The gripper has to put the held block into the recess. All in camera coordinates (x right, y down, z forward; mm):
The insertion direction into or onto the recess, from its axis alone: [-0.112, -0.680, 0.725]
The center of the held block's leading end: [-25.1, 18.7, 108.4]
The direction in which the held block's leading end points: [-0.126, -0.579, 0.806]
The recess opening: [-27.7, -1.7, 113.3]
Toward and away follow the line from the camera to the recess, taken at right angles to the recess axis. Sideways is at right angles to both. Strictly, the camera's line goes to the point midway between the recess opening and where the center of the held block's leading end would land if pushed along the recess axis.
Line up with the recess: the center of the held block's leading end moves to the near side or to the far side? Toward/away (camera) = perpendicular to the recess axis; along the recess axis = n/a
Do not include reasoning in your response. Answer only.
near side

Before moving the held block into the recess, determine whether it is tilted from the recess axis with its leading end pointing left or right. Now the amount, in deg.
right, 1°

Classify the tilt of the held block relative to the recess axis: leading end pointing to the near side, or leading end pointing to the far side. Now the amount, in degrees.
far side, 7°

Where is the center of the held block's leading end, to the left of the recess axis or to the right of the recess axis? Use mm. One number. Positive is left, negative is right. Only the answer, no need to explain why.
-3
